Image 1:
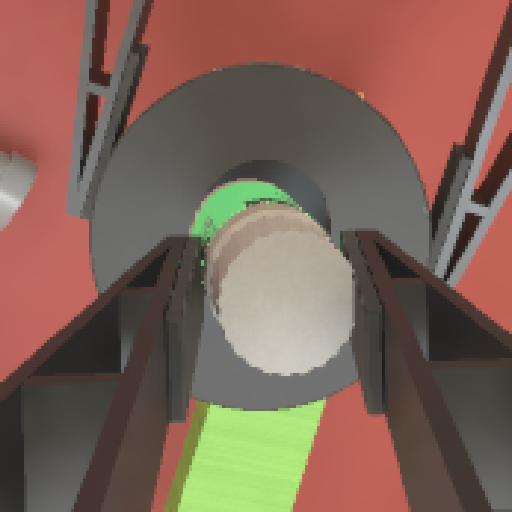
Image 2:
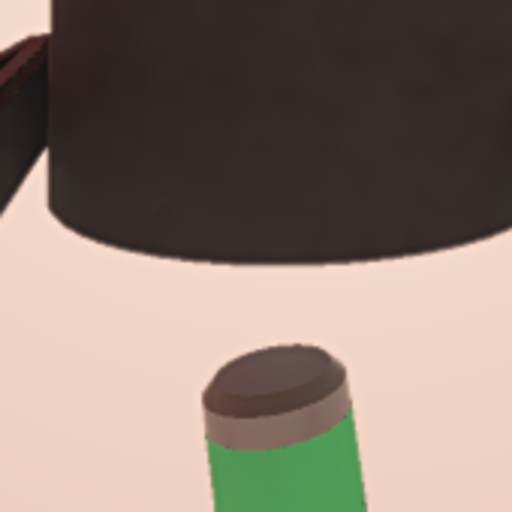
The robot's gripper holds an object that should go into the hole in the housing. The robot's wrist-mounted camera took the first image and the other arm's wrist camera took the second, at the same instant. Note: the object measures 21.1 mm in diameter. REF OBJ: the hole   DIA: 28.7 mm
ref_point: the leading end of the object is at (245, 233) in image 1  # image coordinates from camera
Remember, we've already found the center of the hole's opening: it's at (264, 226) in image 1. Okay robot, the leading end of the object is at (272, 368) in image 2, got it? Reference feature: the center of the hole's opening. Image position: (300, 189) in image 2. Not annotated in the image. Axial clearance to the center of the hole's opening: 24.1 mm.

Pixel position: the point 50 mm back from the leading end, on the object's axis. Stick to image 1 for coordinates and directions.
(287, 299)
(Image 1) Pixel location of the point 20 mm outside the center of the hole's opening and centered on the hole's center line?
(264, 244)
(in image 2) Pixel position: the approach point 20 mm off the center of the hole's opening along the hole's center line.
(302, 332)
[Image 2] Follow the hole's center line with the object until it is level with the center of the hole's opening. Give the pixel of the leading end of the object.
(270, 192)
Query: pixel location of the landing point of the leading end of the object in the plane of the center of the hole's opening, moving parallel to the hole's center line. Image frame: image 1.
(247, 212)
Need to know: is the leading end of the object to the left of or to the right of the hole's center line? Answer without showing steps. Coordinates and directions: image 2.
Left
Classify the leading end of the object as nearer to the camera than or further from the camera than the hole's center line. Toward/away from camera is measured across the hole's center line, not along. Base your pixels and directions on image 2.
Nearer
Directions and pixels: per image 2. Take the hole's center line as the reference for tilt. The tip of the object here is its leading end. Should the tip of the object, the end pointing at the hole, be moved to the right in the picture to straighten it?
Yes
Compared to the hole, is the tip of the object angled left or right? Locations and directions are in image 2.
Left.
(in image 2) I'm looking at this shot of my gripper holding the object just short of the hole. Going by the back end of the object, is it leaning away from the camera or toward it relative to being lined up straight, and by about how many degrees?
Toward the camera, 2°
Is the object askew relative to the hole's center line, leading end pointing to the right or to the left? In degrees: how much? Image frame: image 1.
Left, 8°
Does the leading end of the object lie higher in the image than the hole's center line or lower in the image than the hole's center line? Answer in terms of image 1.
Higher
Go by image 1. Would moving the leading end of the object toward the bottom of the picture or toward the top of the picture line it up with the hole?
Down
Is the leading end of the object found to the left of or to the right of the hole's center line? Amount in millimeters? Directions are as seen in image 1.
Left, 3.6 mm
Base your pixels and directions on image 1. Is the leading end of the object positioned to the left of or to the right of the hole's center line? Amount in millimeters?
Left, 3.6 mm
